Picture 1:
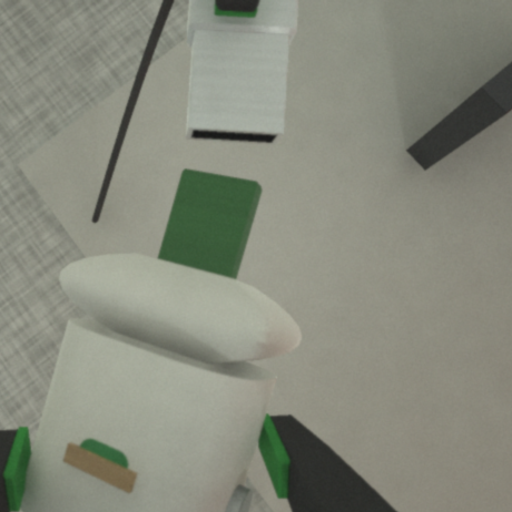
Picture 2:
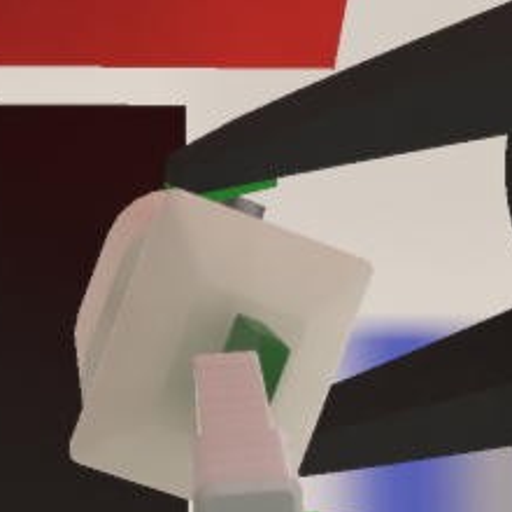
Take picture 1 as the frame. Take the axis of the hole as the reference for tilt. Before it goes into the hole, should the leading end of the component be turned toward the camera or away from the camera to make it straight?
away

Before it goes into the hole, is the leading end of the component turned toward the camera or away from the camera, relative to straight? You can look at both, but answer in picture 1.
toward

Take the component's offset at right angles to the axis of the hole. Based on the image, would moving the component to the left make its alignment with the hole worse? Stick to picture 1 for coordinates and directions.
Yes

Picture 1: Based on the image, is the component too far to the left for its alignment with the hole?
Yes

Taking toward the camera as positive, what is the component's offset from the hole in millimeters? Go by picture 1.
4.5 mm

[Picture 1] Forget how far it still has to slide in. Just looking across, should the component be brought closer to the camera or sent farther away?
farther away

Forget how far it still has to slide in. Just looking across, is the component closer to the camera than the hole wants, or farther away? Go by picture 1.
closer

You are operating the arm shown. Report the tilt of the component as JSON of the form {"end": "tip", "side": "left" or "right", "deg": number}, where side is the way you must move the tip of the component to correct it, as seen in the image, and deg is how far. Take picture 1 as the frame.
{"end": "tip", "side": "left", "deg": 12}

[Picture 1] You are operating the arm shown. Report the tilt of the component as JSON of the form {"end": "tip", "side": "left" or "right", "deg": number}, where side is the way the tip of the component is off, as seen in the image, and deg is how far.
{"end": "tip", "side": "right", "deg": 12}
